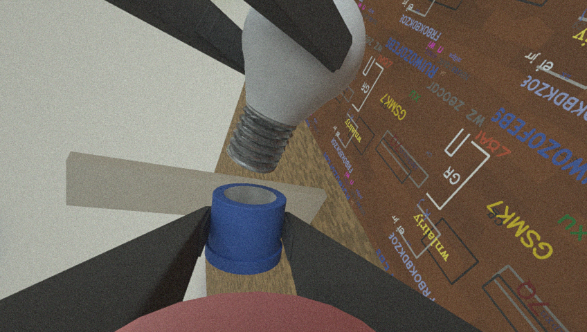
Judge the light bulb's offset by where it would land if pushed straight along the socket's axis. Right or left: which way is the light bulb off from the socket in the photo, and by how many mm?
Left, 1.8 mm

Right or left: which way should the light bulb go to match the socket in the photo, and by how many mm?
Right, 1.8 mm

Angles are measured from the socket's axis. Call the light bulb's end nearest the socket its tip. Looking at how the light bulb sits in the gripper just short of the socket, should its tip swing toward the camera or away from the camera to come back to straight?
Its tip should swing 12° toward the camera.

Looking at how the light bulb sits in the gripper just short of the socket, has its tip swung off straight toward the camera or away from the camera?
Its tip has swung 12° away from the camera.

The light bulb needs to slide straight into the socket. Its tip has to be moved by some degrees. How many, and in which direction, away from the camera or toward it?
12 degrees, toward the camera.

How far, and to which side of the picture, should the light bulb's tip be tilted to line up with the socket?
16° to the right

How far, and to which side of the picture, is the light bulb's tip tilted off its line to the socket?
16° to the left

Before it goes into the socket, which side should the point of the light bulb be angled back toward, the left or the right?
It should be angled back toward the right.

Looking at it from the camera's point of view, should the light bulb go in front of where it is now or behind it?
behind

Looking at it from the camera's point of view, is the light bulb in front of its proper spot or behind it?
front

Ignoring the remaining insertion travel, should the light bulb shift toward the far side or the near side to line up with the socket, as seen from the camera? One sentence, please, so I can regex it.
It should shift toward the far side.
